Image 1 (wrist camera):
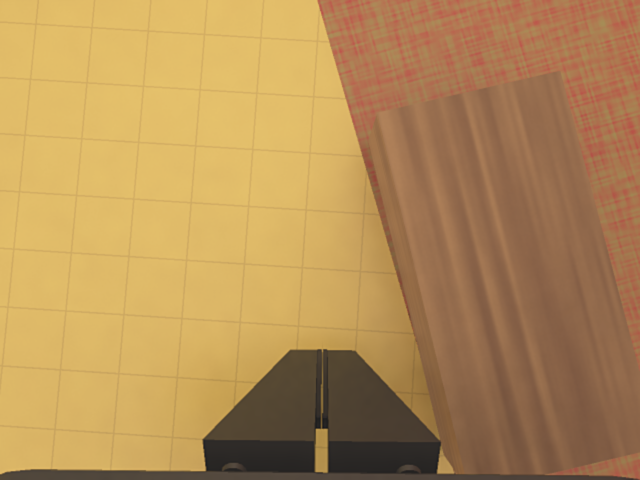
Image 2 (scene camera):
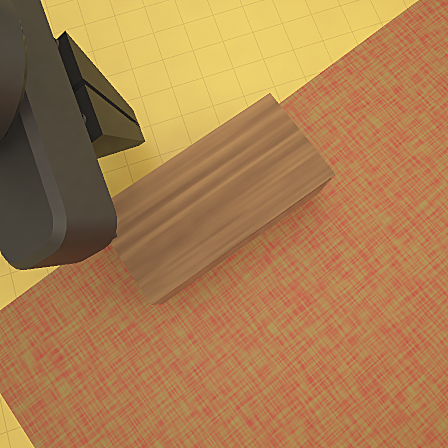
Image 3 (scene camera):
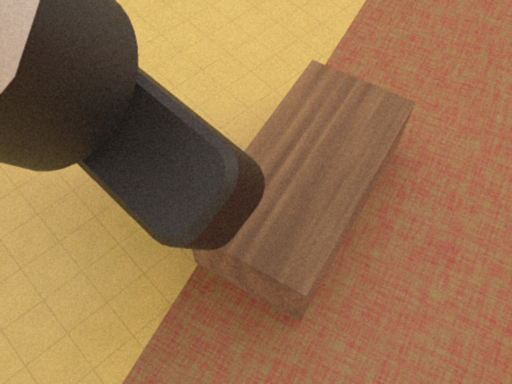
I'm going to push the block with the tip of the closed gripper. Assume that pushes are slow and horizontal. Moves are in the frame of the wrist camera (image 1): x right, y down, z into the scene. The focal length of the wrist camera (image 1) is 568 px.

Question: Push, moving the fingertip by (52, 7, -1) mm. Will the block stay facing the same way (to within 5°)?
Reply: No

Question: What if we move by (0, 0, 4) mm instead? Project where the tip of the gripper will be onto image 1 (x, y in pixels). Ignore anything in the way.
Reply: (322, 352)
